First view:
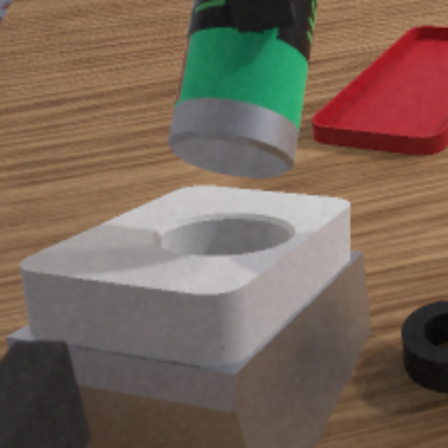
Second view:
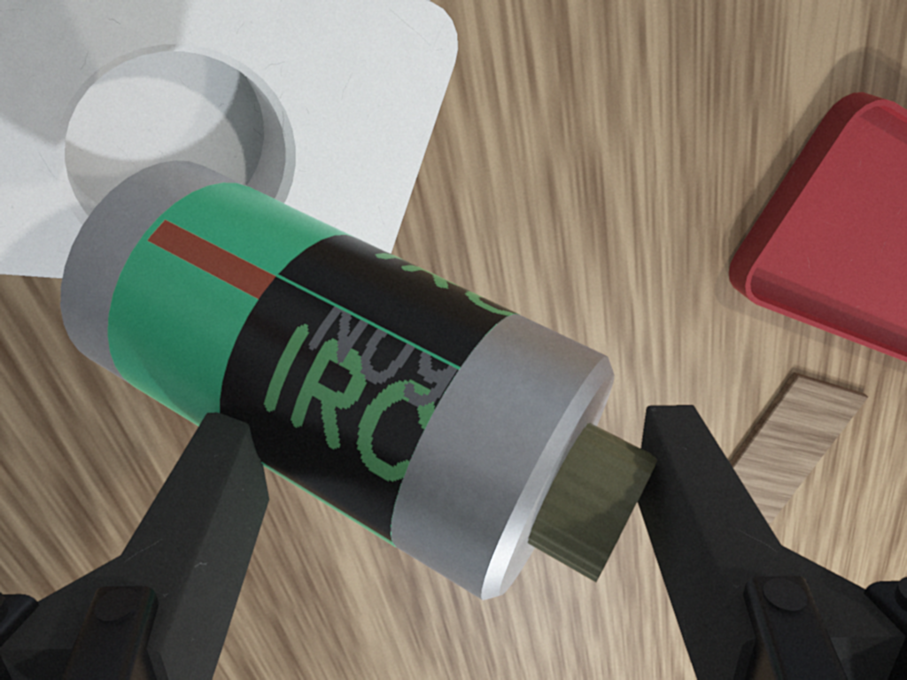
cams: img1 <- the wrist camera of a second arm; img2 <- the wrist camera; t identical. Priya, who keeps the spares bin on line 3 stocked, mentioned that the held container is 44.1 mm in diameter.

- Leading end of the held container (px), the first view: [230, 159]
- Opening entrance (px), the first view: [224, 232]
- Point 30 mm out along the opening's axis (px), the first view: [220, 155]
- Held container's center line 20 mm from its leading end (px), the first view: [239, 106]
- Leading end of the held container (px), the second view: [151, 263]
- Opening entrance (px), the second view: [185, 164]
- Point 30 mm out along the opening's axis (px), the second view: [219, 218]
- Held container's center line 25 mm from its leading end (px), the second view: [248, 315]
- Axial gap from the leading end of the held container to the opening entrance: 31.6 mm
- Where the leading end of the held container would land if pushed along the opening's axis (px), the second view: [123, 199]
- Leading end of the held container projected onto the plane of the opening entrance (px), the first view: [235, 245]
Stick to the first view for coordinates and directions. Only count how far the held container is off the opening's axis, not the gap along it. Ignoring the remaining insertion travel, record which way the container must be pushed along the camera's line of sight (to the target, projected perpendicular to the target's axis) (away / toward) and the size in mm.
Away, 15.6 mm
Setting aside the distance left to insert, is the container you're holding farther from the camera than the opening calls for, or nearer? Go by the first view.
Nearer
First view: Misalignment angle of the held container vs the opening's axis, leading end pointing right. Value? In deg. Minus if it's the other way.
-12
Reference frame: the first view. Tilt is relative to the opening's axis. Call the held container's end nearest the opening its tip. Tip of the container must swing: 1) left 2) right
2
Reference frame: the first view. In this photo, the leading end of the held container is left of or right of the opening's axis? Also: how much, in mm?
3.7 mm right
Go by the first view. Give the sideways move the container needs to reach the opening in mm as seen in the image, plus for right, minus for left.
-3.7 mm
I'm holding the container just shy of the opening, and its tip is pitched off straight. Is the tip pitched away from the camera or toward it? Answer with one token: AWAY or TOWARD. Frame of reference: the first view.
TOWARD
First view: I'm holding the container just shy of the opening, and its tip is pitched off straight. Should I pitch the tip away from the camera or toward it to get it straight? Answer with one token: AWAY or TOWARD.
AWAY
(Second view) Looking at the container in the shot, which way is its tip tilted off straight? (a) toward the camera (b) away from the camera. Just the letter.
a
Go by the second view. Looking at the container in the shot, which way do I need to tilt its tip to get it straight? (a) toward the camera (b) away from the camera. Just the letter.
b
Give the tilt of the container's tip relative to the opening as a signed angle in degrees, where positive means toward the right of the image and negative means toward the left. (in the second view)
-27°
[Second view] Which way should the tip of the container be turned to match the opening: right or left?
Right
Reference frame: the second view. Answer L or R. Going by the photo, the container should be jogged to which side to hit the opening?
R
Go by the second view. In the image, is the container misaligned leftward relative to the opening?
Yes
